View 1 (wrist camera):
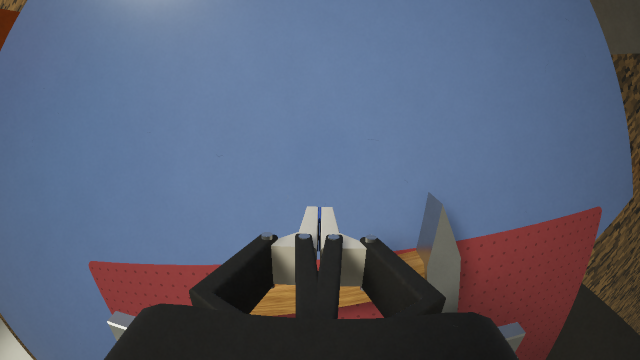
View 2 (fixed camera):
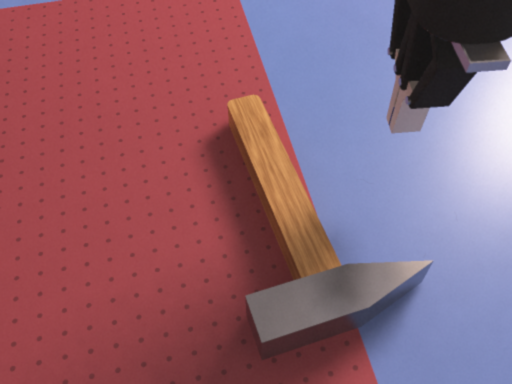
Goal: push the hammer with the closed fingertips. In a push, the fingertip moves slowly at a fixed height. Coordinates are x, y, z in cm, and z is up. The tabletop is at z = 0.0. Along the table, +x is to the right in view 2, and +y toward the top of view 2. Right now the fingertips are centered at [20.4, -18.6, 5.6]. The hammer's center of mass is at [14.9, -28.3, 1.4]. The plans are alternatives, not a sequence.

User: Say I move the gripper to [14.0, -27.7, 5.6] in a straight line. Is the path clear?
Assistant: Yes.

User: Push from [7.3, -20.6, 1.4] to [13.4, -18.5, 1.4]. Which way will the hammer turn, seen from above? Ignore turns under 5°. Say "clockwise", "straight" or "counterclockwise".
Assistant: clockwise

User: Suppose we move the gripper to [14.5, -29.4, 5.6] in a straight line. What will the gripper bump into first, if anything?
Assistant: Nothing

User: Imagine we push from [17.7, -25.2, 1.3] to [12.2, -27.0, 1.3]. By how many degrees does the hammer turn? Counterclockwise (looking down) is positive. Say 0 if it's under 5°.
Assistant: 42

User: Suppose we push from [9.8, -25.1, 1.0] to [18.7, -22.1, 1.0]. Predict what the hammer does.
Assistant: It slides, and turns clockwise by about 55° (seen from above).

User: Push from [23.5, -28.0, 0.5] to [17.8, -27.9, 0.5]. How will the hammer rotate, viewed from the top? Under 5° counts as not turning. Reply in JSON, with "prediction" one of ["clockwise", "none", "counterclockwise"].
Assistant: {"prediction": "counterclockwise"}

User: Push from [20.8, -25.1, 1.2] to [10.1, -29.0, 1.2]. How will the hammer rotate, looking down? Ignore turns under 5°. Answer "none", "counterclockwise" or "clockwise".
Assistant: counterclockwise
